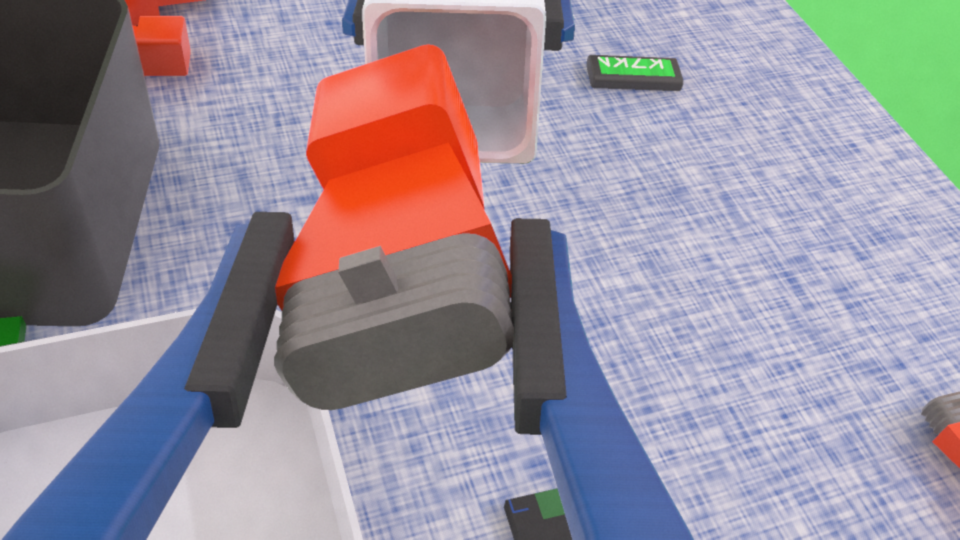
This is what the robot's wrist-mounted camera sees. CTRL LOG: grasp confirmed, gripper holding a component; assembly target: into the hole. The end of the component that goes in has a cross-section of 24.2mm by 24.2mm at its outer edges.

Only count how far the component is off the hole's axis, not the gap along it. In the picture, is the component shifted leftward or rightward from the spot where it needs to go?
It's shifted leftward.

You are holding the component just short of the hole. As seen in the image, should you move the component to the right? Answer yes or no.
Yes
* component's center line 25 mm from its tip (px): (397, 190)
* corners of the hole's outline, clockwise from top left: (374, 12), (533, 17), (525, 155), (381, 151)
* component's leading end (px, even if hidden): (399, 115)

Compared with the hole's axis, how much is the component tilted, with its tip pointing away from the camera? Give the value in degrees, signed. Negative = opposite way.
-1
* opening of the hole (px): (453, 87)
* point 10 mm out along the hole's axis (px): (451, 113)

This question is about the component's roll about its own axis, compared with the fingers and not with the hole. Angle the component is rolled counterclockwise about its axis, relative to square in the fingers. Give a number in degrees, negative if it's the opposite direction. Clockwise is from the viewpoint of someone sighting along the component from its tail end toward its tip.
19
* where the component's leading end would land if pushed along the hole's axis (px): (399, 112)
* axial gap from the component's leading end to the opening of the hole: 1 mm

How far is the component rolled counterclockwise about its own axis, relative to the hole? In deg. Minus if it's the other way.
19

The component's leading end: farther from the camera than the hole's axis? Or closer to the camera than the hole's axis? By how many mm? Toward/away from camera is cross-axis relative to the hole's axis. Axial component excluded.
6 mm farther

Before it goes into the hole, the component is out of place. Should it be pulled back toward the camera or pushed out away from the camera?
Pulled back

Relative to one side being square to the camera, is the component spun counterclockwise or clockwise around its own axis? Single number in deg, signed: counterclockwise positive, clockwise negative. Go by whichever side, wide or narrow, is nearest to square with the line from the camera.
22
